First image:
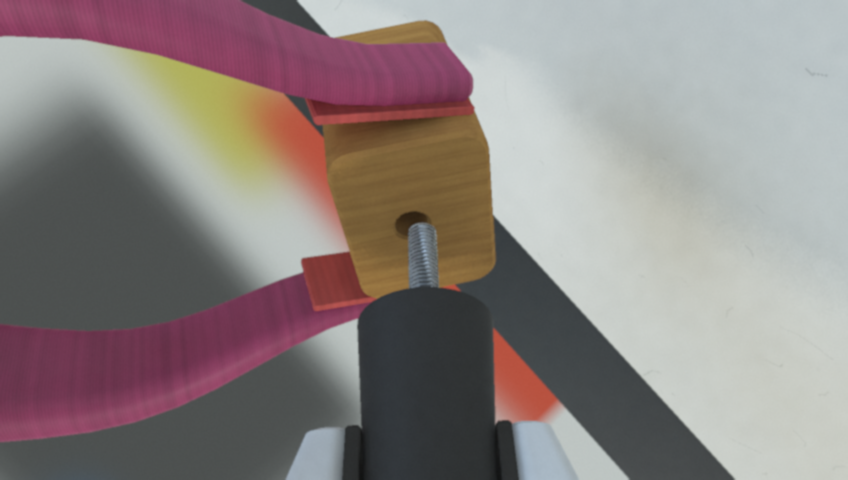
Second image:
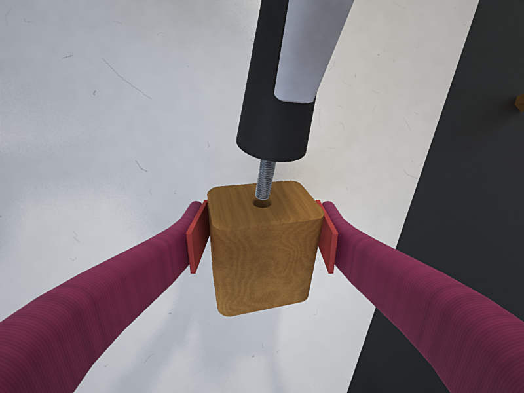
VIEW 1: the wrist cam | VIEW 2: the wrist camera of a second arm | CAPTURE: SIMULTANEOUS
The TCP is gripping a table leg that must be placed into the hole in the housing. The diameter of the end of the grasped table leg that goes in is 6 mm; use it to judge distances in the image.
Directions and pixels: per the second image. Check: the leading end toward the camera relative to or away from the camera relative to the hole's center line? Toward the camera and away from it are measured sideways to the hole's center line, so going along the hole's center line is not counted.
Away

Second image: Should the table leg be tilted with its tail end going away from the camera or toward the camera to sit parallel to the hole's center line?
Away

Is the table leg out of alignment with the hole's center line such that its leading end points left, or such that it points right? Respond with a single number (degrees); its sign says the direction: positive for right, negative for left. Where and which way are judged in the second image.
-6

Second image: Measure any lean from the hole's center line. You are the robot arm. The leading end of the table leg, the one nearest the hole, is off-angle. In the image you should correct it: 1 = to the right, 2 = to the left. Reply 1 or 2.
1

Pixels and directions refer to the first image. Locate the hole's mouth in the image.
(412, 225)

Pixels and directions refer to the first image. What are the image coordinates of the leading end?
(422, 231)

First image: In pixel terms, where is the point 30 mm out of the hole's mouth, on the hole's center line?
(438, 341)

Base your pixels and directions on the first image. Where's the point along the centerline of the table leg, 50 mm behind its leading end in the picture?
(430, 474)

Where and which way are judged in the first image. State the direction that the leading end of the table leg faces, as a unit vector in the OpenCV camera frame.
[-0.03, -0.76, 0.65]

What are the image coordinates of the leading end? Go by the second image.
(262, 195)

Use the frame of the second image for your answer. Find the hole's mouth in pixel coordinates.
(262, 202)

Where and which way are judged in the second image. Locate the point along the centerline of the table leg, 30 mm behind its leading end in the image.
(274, 125)

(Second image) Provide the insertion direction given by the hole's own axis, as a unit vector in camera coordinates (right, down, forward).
[-0.04, 0.86, 0.50]

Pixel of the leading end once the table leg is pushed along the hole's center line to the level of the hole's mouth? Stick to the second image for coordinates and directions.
(261, 199)

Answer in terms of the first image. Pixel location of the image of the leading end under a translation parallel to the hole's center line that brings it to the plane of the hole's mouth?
(420, 225)

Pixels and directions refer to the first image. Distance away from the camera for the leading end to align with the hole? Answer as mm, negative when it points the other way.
0

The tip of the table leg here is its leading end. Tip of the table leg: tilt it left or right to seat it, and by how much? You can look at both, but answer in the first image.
Left by 9°

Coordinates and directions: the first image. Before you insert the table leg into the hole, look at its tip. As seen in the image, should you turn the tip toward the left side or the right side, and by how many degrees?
The left side, 9 degrees
